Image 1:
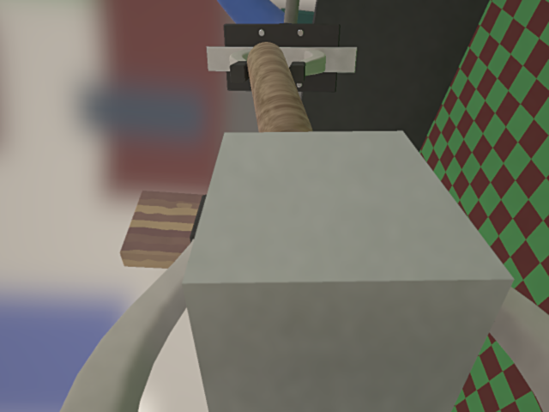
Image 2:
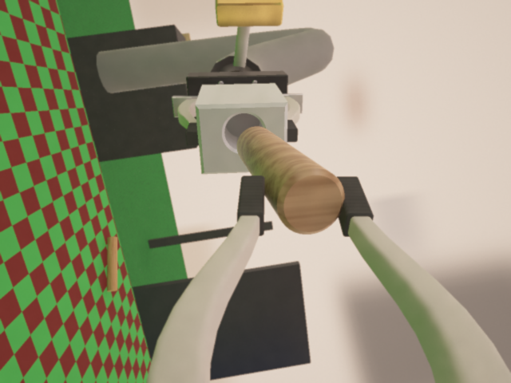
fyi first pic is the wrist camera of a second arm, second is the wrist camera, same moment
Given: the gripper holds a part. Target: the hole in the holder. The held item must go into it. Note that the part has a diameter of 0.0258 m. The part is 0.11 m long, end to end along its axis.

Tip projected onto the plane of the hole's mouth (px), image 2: (253, 133)
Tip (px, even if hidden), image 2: (255, 145)
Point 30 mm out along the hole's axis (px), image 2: (246, 147)
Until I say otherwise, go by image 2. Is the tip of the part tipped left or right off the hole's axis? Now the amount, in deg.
Left, 8°
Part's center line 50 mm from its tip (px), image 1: (276, 100)
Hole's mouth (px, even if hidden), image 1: (308, 178)
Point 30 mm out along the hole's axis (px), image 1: (303, 147)
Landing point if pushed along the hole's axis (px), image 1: (292, 178)
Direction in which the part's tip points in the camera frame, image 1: [0.13, 0.66, -0.74]
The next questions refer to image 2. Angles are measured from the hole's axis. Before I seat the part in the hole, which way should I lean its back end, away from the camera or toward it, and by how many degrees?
Away from the camera, by 7 degrees.
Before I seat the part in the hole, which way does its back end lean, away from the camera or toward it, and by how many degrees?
Toward the camera, by 7 degrees.
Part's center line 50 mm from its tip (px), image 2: (273, 164)
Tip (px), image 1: (290, 149)
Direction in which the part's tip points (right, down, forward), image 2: [-0.20, -0.31, 0.93]
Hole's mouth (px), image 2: (244, 133)
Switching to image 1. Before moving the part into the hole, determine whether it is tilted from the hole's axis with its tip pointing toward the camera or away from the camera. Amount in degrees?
Away, 9°
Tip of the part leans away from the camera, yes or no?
Yes
